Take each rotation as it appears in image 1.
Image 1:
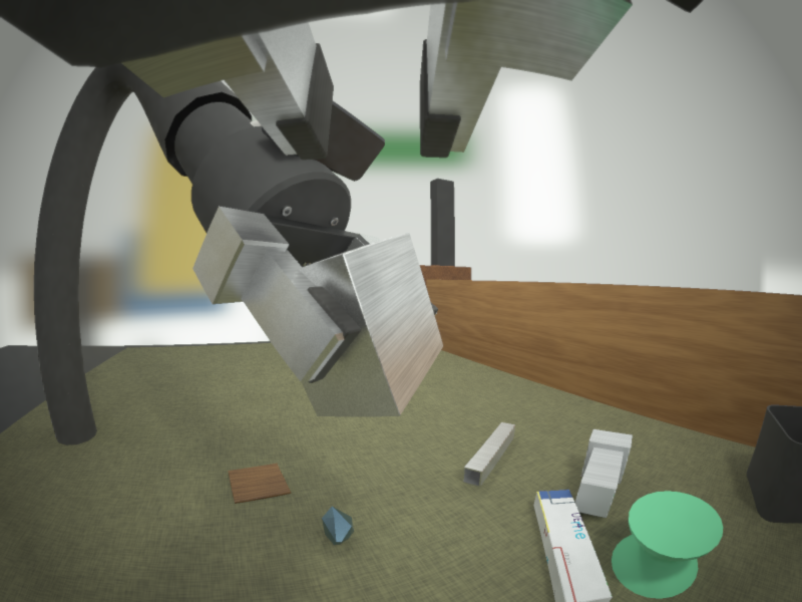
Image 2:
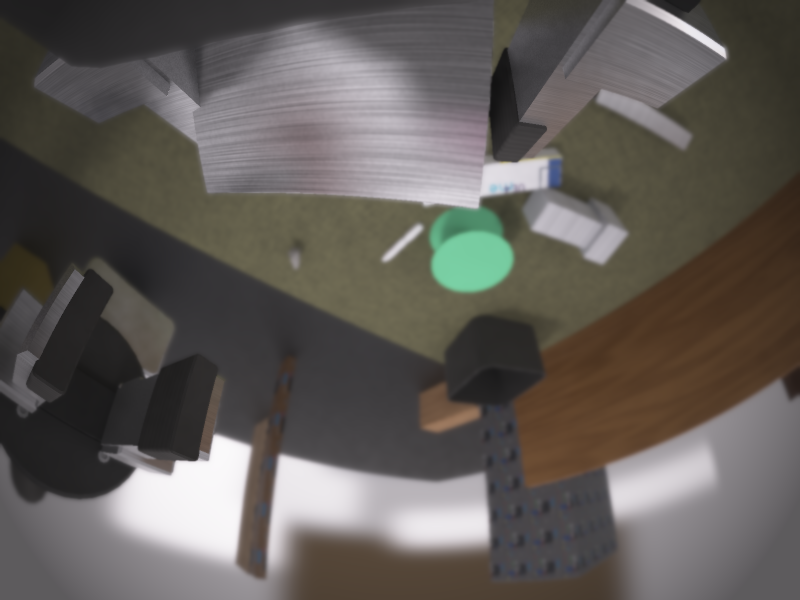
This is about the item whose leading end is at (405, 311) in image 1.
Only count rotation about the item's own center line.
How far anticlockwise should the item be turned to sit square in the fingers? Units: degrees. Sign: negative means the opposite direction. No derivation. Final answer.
-15
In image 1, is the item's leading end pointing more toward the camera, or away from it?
toward
